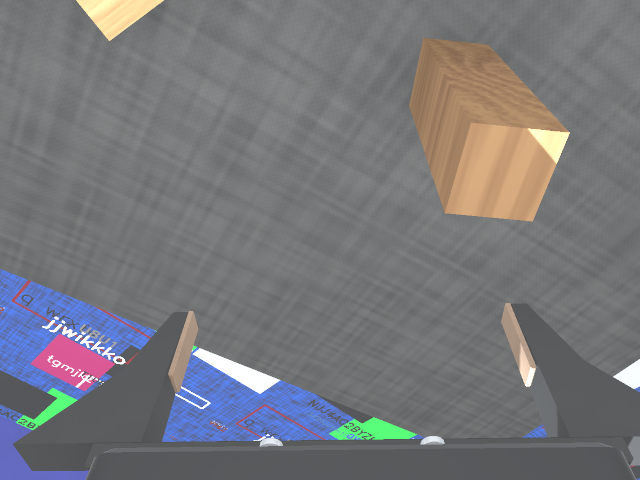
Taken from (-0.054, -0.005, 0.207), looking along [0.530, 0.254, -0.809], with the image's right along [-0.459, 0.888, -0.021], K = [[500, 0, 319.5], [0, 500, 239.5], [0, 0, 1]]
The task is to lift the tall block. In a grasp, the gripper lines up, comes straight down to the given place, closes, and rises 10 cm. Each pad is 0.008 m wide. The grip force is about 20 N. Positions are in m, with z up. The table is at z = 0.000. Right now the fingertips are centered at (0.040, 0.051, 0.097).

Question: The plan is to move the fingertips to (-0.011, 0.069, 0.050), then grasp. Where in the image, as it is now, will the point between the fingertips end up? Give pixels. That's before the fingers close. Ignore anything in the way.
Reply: (466, 139)

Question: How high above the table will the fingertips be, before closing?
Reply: 0.050 m

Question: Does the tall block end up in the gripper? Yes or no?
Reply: Yes
